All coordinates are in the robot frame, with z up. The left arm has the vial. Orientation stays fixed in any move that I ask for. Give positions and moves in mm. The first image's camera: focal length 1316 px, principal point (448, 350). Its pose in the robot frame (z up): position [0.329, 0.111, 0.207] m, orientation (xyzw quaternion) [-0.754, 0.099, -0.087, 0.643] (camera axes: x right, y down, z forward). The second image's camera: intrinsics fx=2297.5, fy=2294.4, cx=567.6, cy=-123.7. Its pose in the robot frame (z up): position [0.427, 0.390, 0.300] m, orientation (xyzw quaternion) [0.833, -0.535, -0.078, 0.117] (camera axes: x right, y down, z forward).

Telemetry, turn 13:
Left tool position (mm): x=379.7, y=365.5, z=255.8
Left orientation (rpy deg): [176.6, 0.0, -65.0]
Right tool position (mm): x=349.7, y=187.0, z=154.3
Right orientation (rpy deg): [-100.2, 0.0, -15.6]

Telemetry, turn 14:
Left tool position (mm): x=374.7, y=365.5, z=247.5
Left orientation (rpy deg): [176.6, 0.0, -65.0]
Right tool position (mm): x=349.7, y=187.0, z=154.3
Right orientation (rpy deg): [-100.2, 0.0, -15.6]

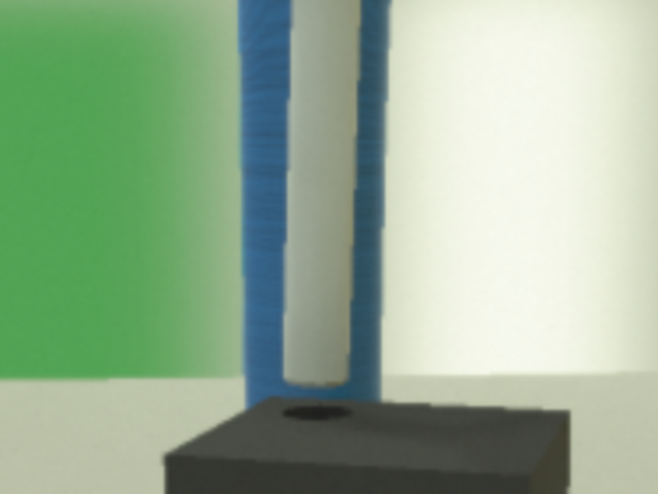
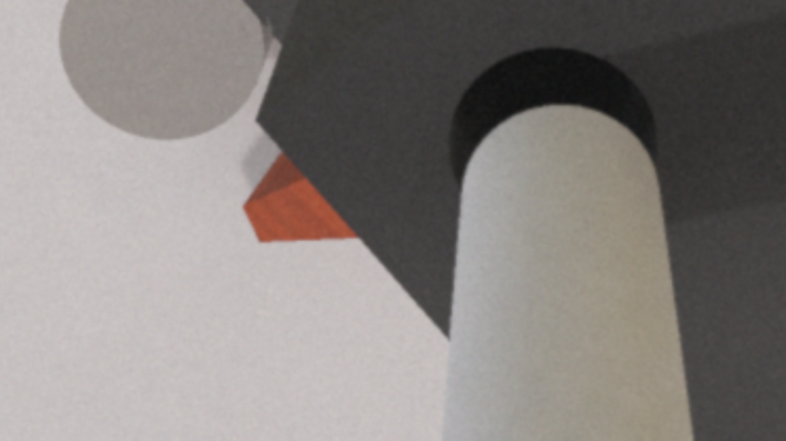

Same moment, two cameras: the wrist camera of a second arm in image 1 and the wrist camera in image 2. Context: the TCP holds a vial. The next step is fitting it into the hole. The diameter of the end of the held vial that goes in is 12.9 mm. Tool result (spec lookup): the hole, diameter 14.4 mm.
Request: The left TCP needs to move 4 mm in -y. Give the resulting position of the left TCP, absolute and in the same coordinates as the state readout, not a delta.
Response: x=374.7, y=361.5, z=247.5
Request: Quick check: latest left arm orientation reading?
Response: [176.6, 0.0, -65.0]
